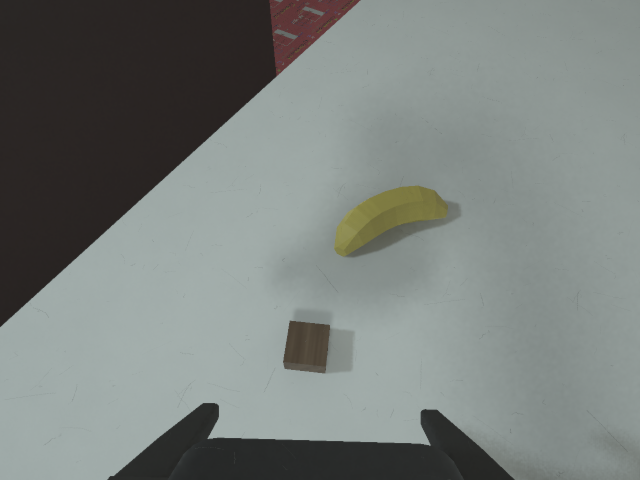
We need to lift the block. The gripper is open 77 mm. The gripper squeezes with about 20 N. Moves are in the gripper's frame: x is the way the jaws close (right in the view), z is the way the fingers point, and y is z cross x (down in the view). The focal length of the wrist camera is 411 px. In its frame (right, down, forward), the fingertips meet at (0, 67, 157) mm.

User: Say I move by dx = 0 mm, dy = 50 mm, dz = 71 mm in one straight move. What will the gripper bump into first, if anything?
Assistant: Nothing

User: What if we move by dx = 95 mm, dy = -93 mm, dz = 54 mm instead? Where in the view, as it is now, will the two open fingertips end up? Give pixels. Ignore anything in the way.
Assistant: (436, 188) and (588, 192)

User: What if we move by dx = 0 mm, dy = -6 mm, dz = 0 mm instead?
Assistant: (219, 396) and (420, 401)

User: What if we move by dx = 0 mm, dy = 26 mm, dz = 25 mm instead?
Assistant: (232, 444) and (405, 449)

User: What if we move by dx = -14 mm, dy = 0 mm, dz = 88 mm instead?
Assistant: (233, 345) and (362, 349)

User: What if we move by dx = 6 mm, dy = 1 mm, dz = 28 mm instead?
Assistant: (248, 386) and (419, 391)

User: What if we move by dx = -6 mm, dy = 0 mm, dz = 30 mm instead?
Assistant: (222, 381) and (390, 386)

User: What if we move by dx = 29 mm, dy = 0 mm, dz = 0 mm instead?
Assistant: (294, 413) and (496, 419)
